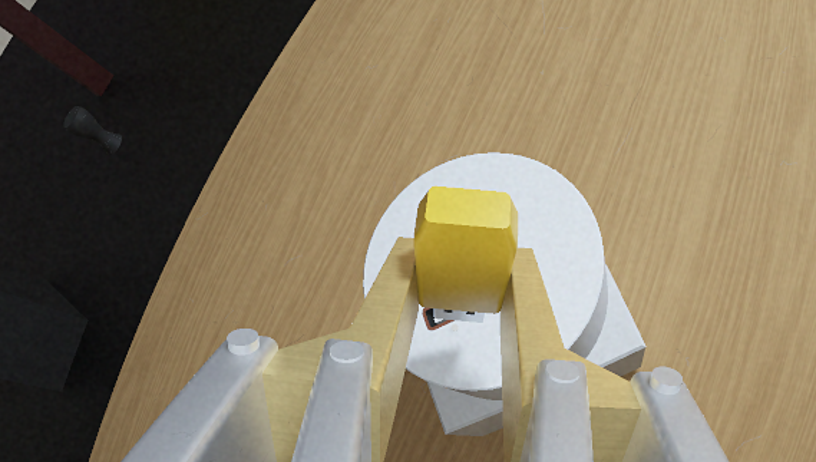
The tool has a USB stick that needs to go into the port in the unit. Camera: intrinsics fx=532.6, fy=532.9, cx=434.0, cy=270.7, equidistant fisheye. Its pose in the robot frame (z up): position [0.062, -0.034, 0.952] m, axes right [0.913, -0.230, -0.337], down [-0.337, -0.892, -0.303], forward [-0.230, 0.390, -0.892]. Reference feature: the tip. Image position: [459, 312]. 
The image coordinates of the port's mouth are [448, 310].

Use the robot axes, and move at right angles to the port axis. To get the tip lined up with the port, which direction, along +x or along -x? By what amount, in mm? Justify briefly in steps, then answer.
Move right ≈ -6.8 mm, along [0.97, -0.24, 0.00]
Move down in the image ≈ -4.2 mm, along [-0.24, -0.97, 0.00]
x: -6.8 × 0.97 + -4.2 × -0.24 = -5.6 mm
Answer: -x, 5.6 mm

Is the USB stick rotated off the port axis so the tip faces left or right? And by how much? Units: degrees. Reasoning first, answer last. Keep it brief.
Tip at [459, 312]
30 mm back along its center line: [464, 252]
If it were straight, that would be at [413, 277]
The difference has a component of 47.8 px right
At about 4.87 px/mm, that's 47.8 / 4.87 = 9.8 mm
Its tail end leans asin(9.8 / 30) = 19° that way, so its tip points left
Answer: Left, 19°

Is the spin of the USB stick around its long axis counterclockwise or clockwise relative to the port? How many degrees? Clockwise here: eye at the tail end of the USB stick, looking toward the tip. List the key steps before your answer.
Across its tip, its midline runs from [434, 310] to [483, 314]
Matched to the port, that would run from [436, 319] to [481, 305]
So it's rolled about 24° clockwise
Answer: Clockwise, 24°

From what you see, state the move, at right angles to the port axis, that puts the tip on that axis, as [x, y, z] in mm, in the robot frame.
[-5.5, 5.8, 0.0]

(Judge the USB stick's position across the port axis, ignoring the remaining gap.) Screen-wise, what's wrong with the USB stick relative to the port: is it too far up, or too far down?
It's too far down on the screen.

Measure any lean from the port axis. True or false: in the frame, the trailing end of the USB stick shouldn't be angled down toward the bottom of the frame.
False

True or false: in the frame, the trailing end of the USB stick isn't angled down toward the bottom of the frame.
True

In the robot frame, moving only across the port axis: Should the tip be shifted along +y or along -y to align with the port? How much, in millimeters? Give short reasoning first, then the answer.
Move right ≈ -6.8 mm, along [0.97, -0.24, 0.00]
Move down in the image ≈ -4.2 mm, along [-0.24, -0.97, 0.00]
y: -6.8 × -0.24 + -4.2 × -0.97 = 5.7 mm
Answer: +y, 5.7 mm
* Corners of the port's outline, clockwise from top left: [424, 311], [465, 291], [472, 308], [430, 328]
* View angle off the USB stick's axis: 23°
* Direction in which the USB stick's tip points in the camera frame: [0.01, 0.46, 0.89]
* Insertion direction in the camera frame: [0.34, 0.30, 0.89]
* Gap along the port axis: 12.0 mm
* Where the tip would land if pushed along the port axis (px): [472, 323]
